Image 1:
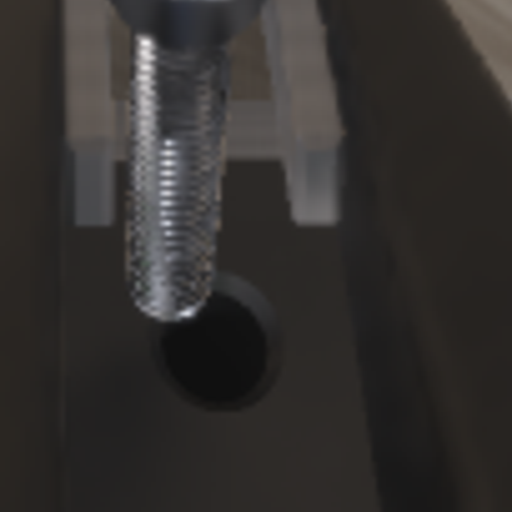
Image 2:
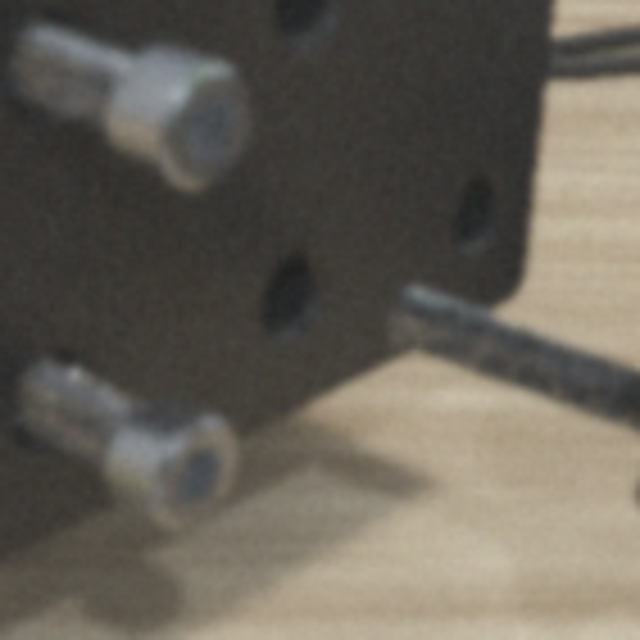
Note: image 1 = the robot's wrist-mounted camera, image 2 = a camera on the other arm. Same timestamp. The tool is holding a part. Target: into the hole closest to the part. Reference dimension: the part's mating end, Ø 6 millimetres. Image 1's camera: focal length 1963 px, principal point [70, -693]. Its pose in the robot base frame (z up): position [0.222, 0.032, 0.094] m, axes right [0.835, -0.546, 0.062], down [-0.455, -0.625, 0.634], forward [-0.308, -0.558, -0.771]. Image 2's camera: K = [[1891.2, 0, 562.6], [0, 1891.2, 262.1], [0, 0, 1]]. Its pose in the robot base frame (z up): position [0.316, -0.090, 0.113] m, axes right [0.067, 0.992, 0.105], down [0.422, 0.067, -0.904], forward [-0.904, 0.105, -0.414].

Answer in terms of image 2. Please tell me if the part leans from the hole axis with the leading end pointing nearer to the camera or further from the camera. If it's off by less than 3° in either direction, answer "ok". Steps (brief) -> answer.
Leading end at [403, 314]
20 mm back along its center line: [590, 383]
If it were straight, that would be at [578, 389]
The difference has a component of 9.2 px further from the camera
At about 5.1 px/mm, that's 9.2 / 5.1 = 1.8 mm
Its rear end leans asin(1.8 / 20) = 5° that way, so its leading end points nearer to the camera
Answer: Nearer

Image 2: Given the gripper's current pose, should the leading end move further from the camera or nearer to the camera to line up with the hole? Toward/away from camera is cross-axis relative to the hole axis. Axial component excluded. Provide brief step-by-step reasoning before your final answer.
Image 2: leading end at [403, 314], hole at [295, 295]
Image 1: leading end at [168, 277], hole at [216, 339]
Let g be the gap along the axis, d the offset away from image 2's camera, and s the offset downward in image 2
s ≈ -2.3 mm
In image 2 it looks 9.9 mm out along the axis: 0.81 g + 0.59 d = 9.9
In image 1 it looks -4.2 mm across the axis (right is positive): -0.99 d + 0.13 s = -4.2
Solving: g = 9.4 mm, d = 3.9 mm
Answer: Nearer

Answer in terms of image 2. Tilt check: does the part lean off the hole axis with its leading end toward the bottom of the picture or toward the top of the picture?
Down
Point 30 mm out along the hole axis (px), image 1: [287, 120]
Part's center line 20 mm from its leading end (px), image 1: [177, 123]
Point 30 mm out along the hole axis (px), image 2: [555, 408]
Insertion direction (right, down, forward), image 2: [-0.82, -0.32, 0.48]
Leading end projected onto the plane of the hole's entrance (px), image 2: [328, 282]
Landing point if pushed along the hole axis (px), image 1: [151, 339]

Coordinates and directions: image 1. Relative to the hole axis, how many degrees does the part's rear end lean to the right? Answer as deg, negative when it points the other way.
-6

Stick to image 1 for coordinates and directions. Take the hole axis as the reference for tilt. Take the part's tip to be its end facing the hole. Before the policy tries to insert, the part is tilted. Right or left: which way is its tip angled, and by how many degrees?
Right, 6 degrees

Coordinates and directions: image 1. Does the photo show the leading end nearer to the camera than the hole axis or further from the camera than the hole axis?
Nearer

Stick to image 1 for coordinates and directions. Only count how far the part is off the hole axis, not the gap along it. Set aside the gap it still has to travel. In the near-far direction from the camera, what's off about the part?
It's too near the camera.
